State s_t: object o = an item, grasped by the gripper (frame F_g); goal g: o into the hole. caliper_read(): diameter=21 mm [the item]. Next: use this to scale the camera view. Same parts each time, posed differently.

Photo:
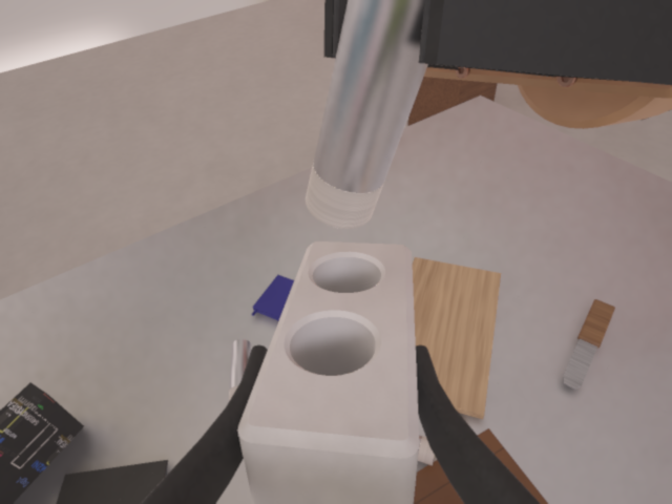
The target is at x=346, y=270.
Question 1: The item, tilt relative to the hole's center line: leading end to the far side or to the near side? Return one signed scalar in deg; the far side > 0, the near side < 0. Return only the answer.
17
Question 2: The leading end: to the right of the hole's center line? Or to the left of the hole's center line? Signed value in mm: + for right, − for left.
-2
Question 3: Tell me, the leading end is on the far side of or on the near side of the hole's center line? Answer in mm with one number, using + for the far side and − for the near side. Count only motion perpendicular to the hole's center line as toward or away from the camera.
0
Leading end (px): x=338, y=205
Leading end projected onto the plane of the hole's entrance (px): x=340, y=270

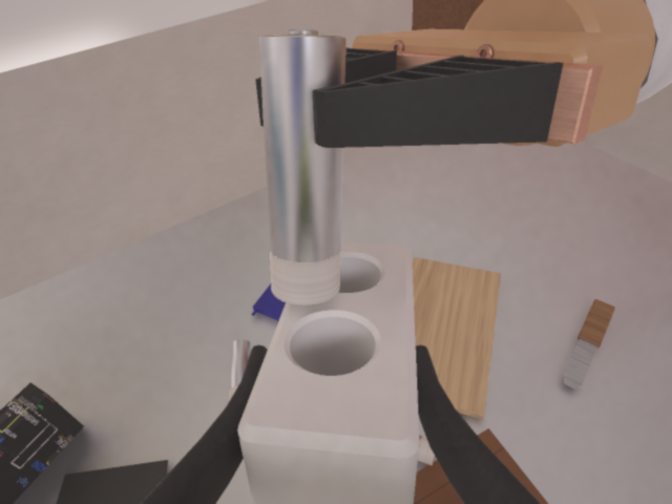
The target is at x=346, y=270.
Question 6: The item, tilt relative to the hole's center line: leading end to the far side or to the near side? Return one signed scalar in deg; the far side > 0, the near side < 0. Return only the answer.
-5
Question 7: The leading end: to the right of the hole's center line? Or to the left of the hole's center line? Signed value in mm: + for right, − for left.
-13
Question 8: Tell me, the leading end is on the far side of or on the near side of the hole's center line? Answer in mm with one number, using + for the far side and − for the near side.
-11
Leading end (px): x=305, y=288
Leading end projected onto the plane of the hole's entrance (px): x=306, y=290

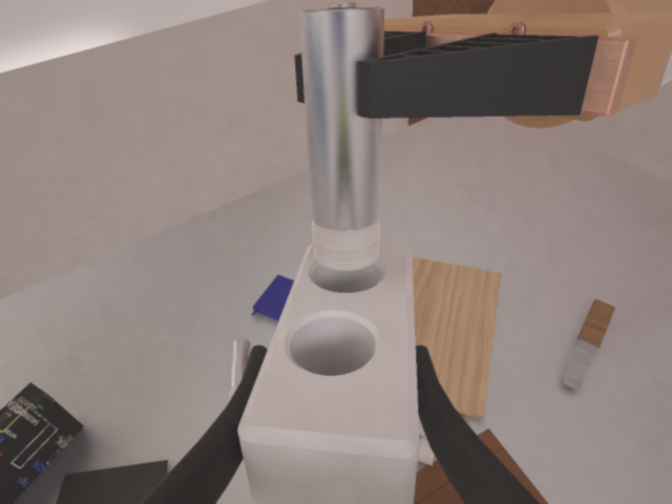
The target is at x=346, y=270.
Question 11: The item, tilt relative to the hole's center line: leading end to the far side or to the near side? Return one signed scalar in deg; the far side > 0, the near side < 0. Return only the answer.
0
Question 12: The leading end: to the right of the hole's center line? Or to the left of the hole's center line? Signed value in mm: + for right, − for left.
0
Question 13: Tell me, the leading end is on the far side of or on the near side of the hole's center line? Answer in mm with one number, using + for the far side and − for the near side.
0
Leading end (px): x=346, y=254
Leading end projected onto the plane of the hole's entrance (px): x=346, y=270

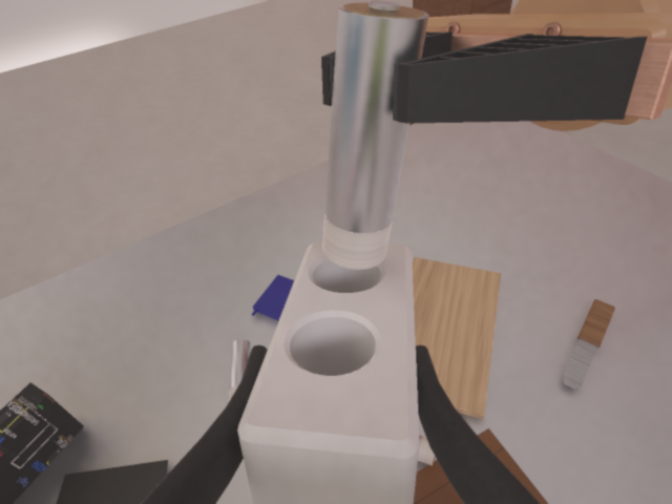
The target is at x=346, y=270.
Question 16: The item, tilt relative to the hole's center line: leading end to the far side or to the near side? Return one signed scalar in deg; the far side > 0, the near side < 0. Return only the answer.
7
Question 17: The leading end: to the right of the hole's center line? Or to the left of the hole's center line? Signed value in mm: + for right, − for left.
3
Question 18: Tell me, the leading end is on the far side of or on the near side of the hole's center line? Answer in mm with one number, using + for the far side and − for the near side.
2
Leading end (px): x=354, y=250
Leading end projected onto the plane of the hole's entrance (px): x=354, y=267

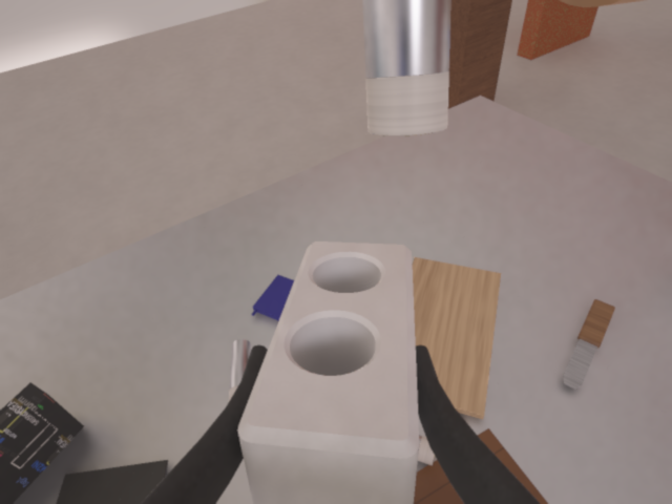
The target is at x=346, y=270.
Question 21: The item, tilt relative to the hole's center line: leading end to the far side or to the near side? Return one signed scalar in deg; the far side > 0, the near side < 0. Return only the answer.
-6
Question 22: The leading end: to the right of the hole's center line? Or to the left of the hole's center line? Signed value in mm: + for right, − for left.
17
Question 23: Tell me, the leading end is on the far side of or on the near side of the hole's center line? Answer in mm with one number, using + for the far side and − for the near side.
-3
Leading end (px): x=407, y=130
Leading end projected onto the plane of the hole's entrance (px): x=399, y=277

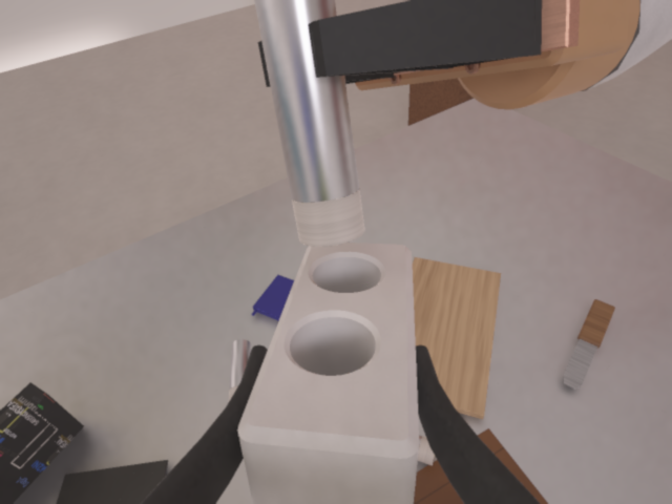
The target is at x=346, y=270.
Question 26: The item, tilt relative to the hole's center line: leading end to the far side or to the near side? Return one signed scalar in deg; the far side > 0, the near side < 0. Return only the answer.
-9
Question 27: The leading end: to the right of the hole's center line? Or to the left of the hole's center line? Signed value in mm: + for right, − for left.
-4
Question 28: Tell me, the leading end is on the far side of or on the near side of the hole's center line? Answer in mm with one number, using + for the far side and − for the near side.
0
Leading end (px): x=332, y=235
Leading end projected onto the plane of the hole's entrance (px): x=333, y=270

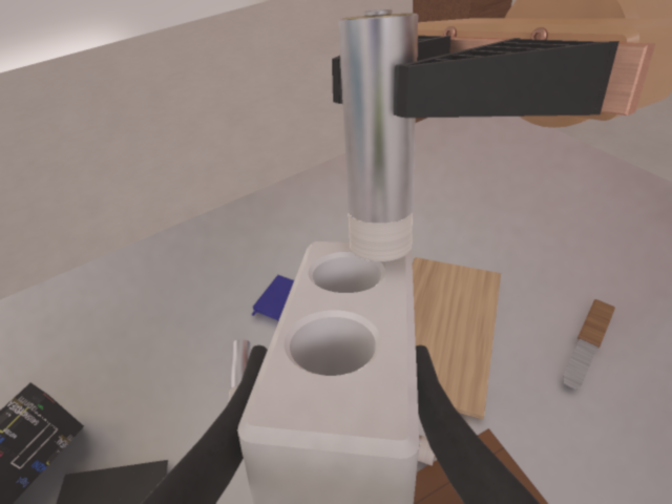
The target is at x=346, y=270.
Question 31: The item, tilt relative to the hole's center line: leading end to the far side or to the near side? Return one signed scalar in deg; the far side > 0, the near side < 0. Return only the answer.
0
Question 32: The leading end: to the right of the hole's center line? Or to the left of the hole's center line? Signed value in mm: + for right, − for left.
11
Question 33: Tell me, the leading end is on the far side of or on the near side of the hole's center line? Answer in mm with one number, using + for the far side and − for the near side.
9
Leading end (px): x=380, y=246
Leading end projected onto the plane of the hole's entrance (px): x=380, y=257

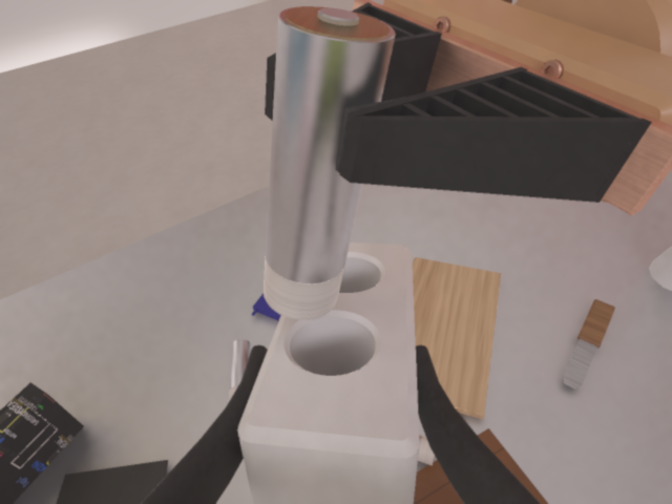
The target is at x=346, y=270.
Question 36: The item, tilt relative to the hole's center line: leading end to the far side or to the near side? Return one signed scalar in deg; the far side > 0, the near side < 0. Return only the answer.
12
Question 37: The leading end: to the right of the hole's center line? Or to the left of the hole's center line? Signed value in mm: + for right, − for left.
-14
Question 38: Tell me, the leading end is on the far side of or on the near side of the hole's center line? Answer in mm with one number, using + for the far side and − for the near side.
-21
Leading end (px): x=300, y=291
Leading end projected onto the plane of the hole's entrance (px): x=302, y=311
